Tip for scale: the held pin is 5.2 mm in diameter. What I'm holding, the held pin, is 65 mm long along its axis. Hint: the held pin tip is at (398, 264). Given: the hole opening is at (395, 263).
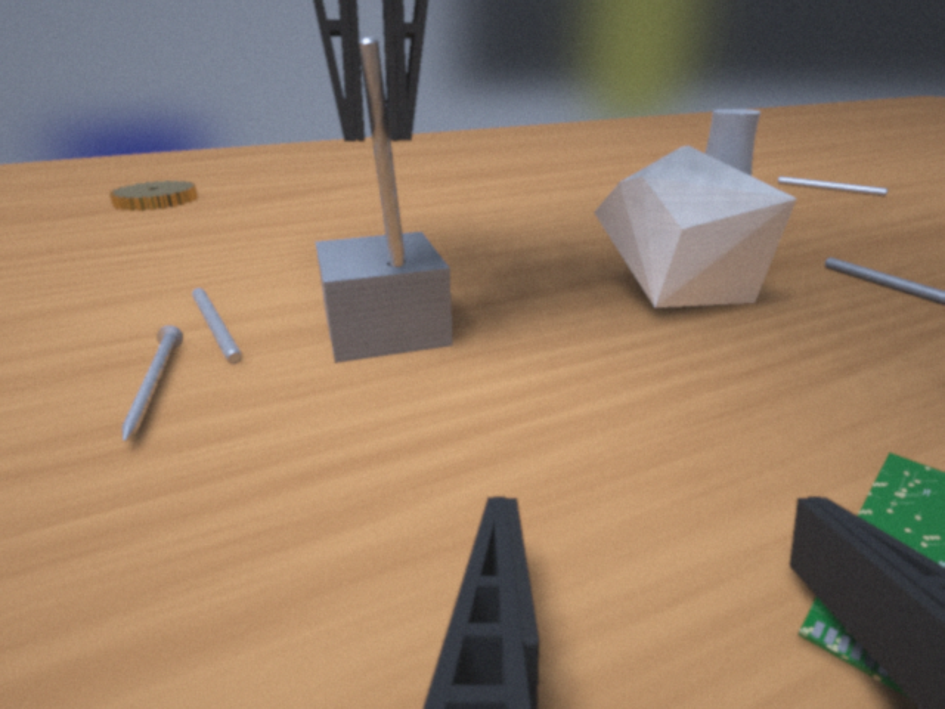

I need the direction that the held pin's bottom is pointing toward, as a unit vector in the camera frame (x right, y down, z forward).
[0.04, 0.80, 0.60]
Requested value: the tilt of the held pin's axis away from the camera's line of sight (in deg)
62 degrees
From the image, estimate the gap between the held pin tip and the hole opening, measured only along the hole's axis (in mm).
1.3 mm
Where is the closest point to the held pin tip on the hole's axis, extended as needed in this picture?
(395, 259)
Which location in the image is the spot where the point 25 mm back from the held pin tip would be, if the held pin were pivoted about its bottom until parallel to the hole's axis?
(392, 185)
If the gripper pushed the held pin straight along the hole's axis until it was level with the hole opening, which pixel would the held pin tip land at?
(398, 268)
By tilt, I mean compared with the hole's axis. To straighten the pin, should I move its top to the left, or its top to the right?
Top to the right
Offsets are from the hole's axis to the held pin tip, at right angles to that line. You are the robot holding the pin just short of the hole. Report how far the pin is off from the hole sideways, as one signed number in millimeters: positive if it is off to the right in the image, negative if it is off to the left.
+0.8 mm
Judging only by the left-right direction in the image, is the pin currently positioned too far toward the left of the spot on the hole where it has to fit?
No
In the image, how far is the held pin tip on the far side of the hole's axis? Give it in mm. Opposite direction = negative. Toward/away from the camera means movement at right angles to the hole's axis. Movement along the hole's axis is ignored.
-5.5
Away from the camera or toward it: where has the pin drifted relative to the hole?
Toward it
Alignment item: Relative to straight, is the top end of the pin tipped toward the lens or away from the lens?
The top end is tipped 9° toward the lens.
